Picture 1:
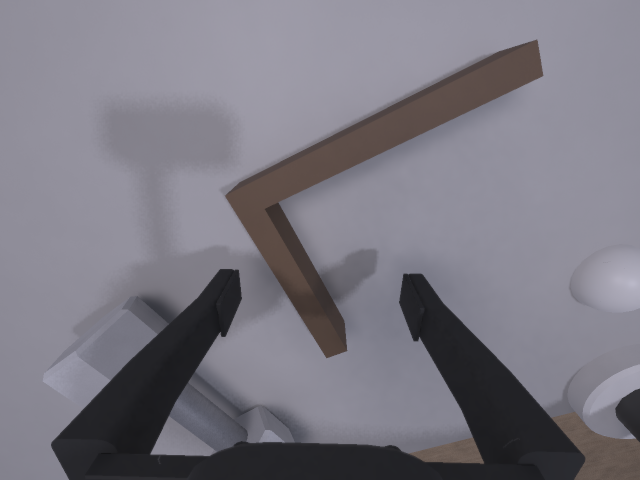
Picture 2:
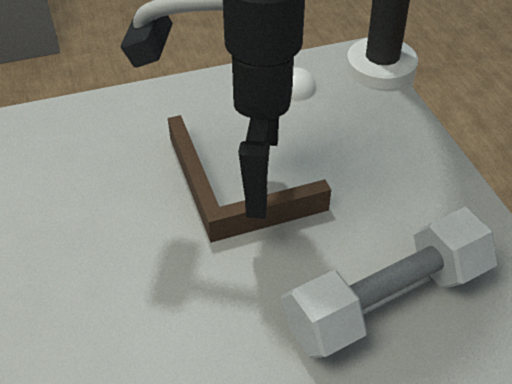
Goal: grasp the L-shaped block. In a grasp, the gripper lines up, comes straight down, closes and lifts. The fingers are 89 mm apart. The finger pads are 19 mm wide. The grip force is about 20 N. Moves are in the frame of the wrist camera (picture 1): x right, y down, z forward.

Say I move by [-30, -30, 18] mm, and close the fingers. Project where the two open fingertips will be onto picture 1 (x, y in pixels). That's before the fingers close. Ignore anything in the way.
[199, 231] and [343, 234]

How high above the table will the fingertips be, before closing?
20 mm

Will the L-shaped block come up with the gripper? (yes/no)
yes

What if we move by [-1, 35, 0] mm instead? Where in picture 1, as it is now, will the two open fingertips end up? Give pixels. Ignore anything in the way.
[238, 347] and [399, 351]

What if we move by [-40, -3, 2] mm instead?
[170, 278] and [328, 282]

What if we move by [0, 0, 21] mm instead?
[249, 279] and [391, 282]
